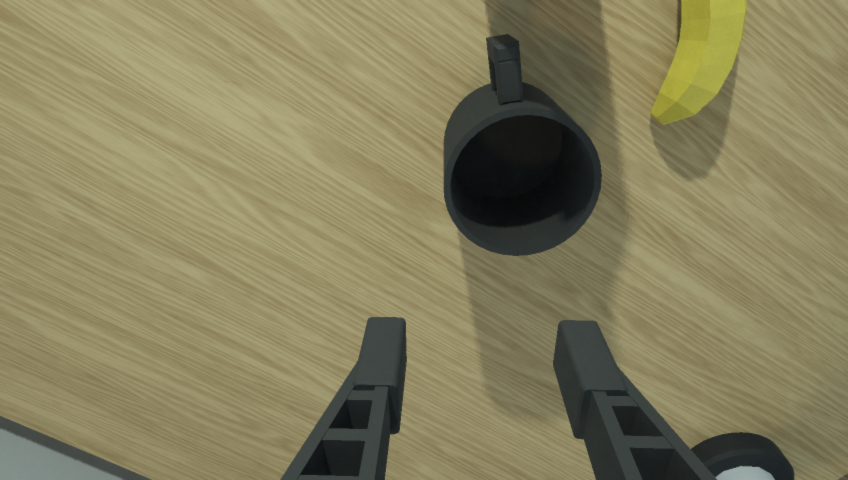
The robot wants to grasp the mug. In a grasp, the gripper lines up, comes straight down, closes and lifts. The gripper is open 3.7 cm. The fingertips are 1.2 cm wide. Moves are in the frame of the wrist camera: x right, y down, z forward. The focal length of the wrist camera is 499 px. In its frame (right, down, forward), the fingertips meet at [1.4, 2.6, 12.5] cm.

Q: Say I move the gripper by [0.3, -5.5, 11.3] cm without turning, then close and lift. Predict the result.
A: The fingers miss it, and close on air.

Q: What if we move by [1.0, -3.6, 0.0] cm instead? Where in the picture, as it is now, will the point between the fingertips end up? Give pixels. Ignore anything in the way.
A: [520, 198]
